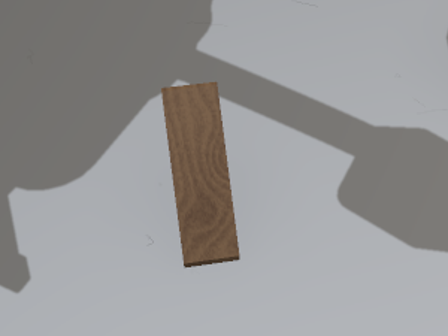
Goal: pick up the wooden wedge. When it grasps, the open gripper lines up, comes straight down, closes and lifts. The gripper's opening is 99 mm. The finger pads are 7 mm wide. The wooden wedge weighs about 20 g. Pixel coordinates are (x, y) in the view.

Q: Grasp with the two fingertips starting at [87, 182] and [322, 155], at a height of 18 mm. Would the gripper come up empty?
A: No.
